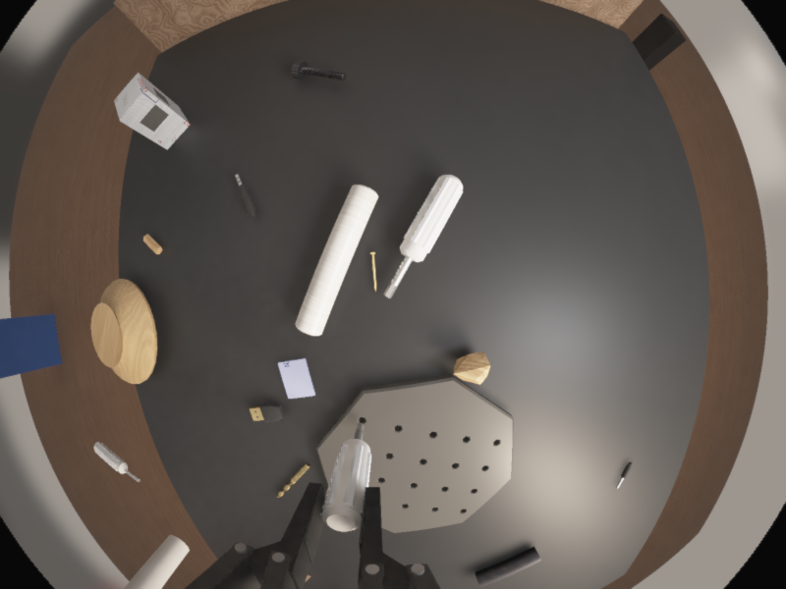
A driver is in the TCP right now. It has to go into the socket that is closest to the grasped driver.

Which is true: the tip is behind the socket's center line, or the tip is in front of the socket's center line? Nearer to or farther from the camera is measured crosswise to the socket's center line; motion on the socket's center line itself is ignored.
behind
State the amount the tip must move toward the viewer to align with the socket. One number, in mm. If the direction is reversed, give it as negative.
2
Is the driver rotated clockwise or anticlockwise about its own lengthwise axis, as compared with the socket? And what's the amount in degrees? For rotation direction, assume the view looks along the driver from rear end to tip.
Can't tell exactly from this view: probably between 4° clockwise and 33° anticlockwise. I'd look again from closer, or from another side.
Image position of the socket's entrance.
(361, 420)
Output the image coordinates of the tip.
(360, 425)
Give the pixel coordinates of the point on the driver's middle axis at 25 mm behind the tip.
(357, 442)
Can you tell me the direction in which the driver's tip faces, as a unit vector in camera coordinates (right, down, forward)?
[0.00, 0.00, 1.00]
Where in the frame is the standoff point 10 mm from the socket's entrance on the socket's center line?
(360, 426)
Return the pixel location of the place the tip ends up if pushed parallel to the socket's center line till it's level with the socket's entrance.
(361, 422)
